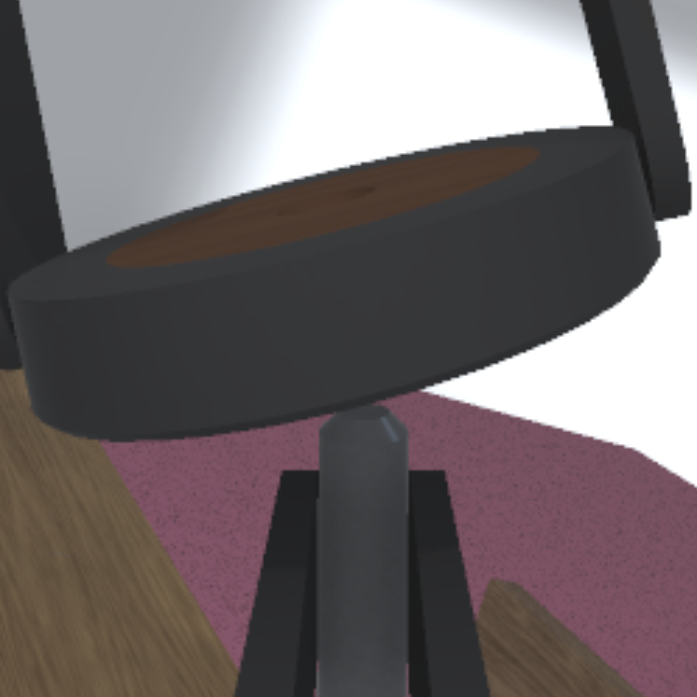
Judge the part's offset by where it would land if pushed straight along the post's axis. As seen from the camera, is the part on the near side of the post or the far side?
near
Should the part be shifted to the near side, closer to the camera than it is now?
No
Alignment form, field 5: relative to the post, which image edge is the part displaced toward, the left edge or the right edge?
Left edge
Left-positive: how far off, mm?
1 mm
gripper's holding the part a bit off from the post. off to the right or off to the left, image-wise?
to the left
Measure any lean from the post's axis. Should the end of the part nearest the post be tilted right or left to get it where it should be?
left
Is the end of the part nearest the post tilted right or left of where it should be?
right
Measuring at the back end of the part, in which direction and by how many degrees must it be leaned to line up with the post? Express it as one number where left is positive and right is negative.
-13.6°
